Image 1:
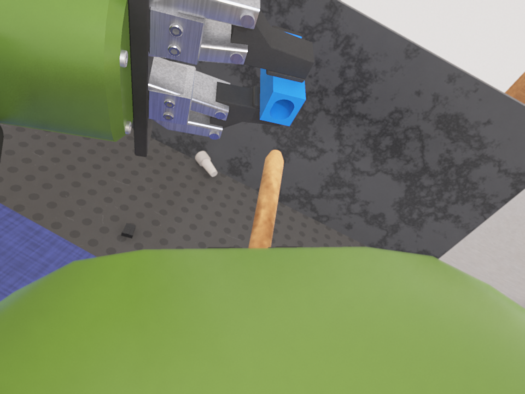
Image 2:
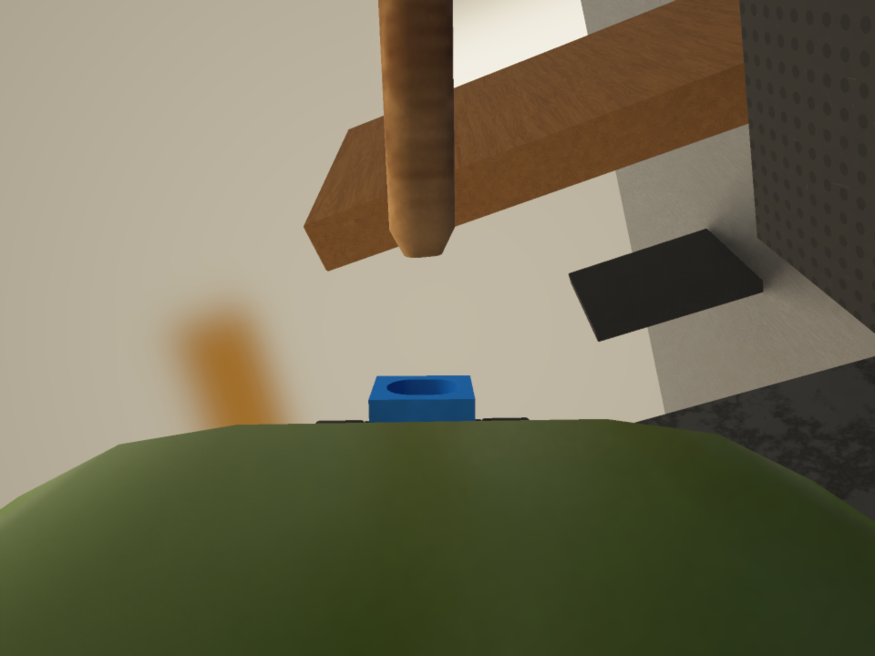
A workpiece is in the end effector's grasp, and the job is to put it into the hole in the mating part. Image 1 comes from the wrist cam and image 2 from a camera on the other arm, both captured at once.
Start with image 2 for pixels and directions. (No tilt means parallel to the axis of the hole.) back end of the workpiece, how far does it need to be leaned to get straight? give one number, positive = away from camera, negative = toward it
+9°
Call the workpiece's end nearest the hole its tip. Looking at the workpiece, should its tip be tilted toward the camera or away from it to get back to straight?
toward
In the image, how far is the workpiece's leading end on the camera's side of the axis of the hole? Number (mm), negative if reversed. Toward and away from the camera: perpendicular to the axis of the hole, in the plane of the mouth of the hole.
2.7
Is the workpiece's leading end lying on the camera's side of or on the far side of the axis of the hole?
Camera's side
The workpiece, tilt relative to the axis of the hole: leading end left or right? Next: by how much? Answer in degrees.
Right, 1 deg
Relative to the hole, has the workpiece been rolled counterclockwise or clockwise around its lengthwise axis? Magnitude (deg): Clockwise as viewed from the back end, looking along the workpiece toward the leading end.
Counterclockwise, 17 deg
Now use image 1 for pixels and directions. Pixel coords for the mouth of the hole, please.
(281, 109)
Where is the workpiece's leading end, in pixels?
(275, 155)
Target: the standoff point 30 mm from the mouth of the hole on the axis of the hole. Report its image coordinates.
(283, 174)
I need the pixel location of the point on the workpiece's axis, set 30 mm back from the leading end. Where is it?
(263, 227)
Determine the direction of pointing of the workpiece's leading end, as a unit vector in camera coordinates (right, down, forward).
[0.15, -0.84, 0.52]
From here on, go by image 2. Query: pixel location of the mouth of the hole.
(422, 386)
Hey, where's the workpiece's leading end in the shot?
(423, 254)
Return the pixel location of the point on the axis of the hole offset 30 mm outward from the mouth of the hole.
(420, 202)
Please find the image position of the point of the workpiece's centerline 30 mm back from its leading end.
(416, 37)
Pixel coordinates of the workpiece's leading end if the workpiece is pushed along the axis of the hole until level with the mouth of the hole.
(424, 391)
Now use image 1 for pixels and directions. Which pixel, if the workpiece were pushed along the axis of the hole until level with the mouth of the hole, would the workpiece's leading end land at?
(275, 109)
